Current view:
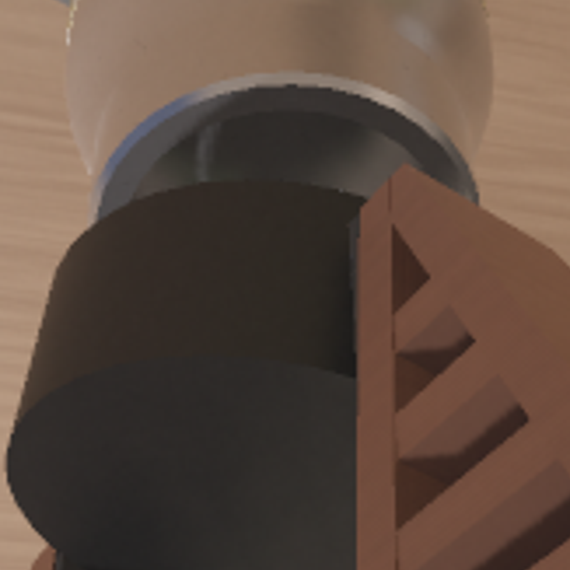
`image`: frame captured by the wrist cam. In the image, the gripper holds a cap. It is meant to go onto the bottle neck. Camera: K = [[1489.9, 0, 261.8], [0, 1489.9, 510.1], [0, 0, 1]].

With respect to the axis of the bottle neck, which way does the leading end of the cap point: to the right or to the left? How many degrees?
9° right
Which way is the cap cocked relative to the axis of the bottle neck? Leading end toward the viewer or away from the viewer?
Toward
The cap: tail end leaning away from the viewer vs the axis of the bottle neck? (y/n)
Yes
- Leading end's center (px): [285, 347]
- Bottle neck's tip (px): [284, 245]
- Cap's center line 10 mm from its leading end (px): [268, 455]
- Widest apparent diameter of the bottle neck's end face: 378 px
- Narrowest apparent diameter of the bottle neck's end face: 290 px
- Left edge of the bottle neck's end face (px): [96, 252]
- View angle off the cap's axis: 53°
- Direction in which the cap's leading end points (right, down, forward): [0.14, -0.85, 0.51]
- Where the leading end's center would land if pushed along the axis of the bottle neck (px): [282, 245]
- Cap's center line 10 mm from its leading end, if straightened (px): [289, 445]
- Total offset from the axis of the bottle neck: 0.2 mm
